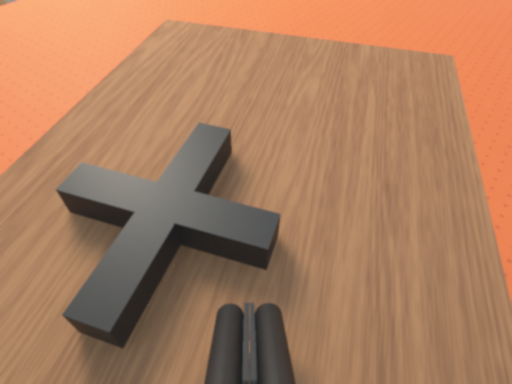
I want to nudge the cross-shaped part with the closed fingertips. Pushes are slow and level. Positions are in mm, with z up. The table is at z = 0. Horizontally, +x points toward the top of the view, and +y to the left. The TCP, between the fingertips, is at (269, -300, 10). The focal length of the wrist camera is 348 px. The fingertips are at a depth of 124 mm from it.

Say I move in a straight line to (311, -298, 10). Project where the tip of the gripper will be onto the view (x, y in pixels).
(245, 221)

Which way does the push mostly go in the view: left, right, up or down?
up

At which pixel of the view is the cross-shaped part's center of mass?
(168, 213)

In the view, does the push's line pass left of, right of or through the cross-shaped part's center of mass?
Right of it

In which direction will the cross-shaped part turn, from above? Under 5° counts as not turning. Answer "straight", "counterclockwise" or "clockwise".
counterclockwise

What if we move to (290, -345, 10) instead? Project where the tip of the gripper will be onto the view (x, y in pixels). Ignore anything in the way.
(362, 266)
